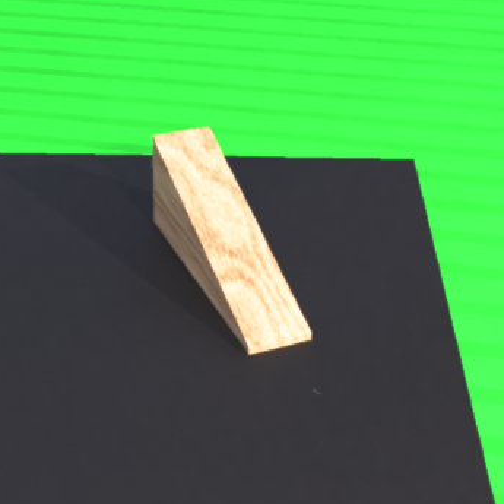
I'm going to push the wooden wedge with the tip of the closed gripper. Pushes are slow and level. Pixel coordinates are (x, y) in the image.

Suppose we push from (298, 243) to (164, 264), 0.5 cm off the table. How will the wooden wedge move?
It slides, and turns clockwise by about 50° (seen from above).
